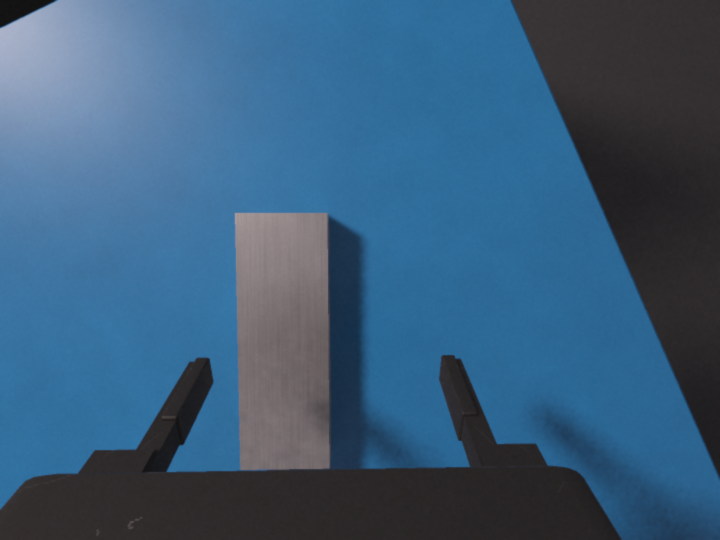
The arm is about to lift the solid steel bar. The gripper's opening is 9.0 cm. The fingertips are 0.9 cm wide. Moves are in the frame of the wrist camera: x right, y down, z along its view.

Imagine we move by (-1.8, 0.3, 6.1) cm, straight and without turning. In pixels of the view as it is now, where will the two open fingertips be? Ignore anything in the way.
(220, 347) and (385, 345)

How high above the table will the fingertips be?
-1.0 cm

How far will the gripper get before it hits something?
About 5.1 cm

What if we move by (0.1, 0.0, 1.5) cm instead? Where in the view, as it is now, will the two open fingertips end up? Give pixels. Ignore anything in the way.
(226, 361) and (434, 359)

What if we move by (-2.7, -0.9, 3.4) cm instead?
(183, 334) and (370, 332)
